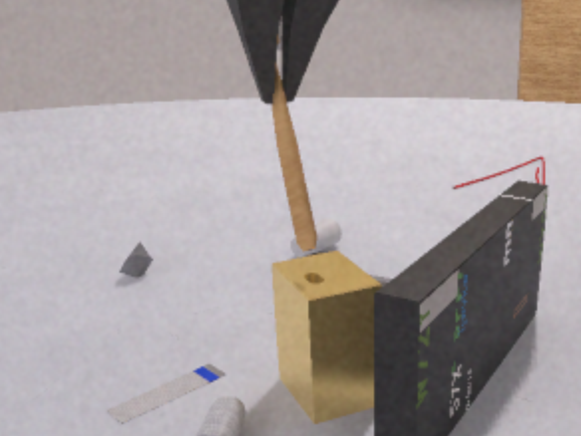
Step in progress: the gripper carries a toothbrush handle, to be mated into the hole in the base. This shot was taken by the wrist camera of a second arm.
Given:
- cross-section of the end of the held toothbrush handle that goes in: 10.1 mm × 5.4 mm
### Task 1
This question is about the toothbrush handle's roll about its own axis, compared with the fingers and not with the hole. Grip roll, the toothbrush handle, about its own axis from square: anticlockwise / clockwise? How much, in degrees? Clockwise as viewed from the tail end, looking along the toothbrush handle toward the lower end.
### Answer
Hard to tell from this view: probably between 14° anticlockwise and 51° anticlockwise. A closer look or another angle would help.

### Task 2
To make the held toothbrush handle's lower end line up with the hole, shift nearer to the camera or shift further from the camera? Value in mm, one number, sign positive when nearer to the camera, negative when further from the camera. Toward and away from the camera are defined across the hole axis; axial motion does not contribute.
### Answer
+1

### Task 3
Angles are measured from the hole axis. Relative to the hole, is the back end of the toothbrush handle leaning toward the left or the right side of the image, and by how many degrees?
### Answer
Toward the left side, 10 degrees

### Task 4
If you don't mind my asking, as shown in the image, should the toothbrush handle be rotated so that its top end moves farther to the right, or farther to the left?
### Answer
Its top end should move 10° farther to the right.

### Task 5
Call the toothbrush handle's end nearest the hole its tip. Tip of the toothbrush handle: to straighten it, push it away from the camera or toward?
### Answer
Away

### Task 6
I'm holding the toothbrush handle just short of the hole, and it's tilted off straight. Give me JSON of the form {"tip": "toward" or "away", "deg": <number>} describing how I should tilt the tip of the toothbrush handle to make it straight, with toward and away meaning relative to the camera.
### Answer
{"tip": "away", "deg": 28}

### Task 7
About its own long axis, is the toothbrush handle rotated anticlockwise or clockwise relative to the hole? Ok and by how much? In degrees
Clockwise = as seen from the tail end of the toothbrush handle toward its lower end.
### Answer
Unclear from this view: probably between 3° anticlockwise and 40° anticlockwise. A closer look or another angle would help.
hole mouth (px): (313, 278)
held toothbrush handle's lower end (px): (309, 249)
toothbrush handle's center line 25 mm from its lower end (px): (296, 189)
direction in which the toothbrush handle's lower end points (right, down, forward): [0.22, 0.97, -0.04]
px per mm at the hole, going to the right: 2.5
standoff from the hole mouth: 12 mm
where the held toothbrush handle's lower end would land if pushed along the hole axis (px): (310, 277)
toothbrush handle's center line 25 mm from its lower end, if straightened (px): (307, 189)
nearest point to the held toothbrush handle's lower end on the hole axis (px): (312, 250)
